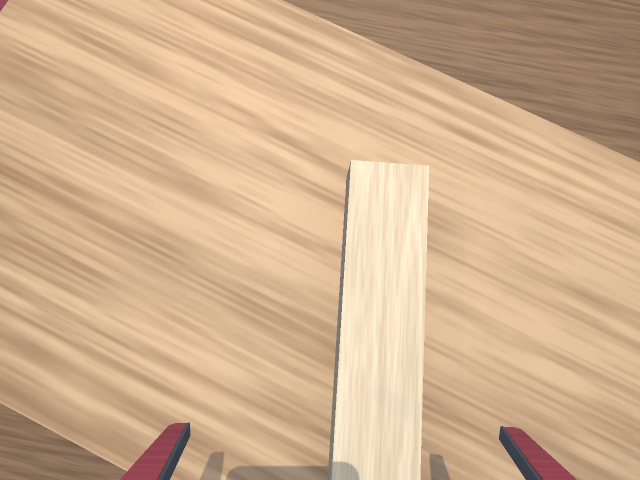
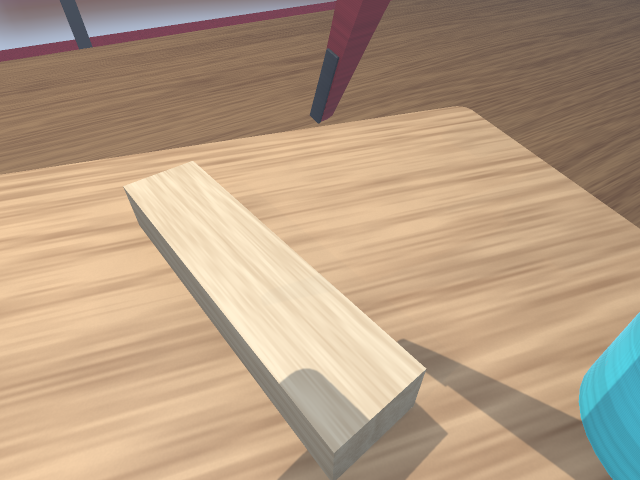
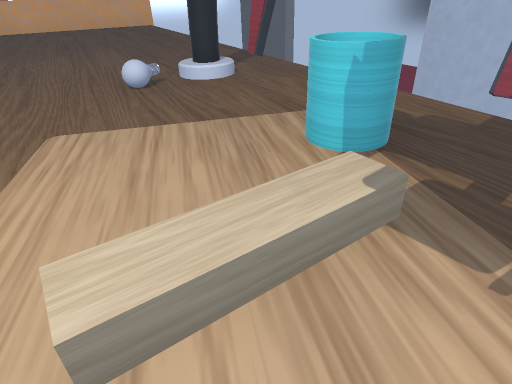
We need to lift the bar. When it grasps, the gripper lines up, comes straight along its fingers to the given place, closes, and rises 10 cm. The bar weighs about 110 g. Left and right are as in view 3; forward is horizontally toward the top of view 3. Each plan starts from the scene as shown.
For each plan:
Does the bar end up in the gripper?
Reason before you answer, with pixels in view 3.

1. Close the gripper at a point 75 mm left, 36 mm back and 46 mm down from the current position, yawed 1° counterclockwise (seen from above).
Open fingertips: [82, 193] and [189, 348]
Their height above the table: 41 mm
Way in: clear.
Between the pads: nothing. They close 15 mm short of it.
Answer: No

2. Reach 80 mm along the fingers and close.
Open fingertips: [220, 220] and [377, 348]
Their height above the table: 12 mm
Way in: clear.
The fingers overlap it by 16 mm from their tips.
Width at the pads: 39 mm
Once gripped, the pads press on it head-on.
Weight: about 110 g
Center of mass: [257, 236]
The pads can hold that.
Answer: Yes

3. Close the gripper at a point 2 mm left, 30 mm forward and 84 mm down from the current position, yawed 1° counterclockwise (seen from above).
Open fingertips: [258, 188] and [385, 264]
Their height above the table: 3 mm
Way in: clear.
The fingers overlap it by 26 mm from their tips.
Width at the pads: 39 mm
Once gripped, the pads press on it head-on.
Weight: about 110 g
Center of mass: [257, 236]
The pads can hold that.
Answer: Yes
